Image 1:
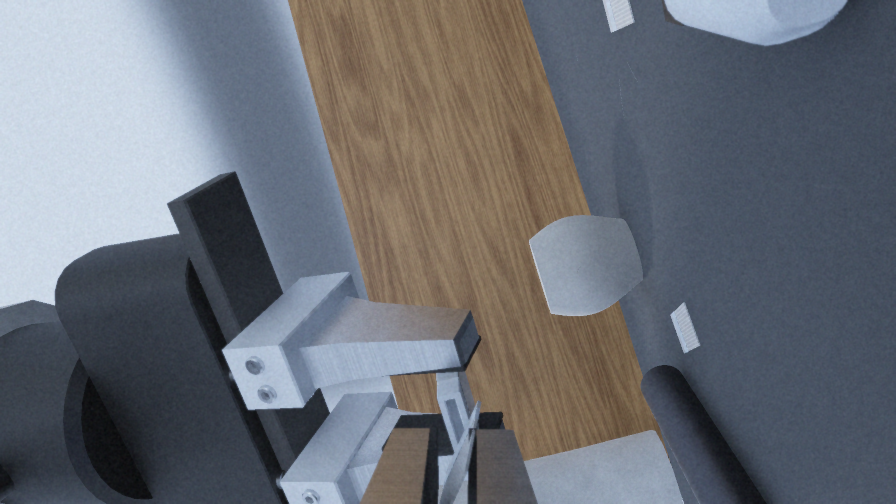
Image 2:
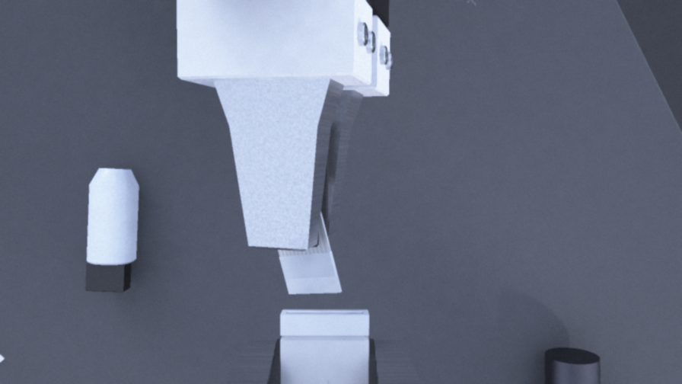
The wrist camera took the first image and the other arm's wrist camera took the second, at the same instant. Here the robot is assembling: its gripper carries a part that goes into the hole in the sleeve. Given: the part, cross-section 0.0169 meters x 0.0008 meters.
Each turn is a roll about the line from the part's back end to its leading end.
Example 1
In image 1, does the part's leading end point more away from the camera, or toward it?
away
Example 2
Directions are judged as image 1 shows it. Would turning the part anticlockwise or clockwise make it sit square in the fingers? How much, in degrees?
23° anticlockwise
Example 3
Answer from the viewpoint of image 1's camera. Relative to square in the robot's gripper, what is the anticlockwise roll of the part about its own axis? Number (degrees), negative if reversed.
-23
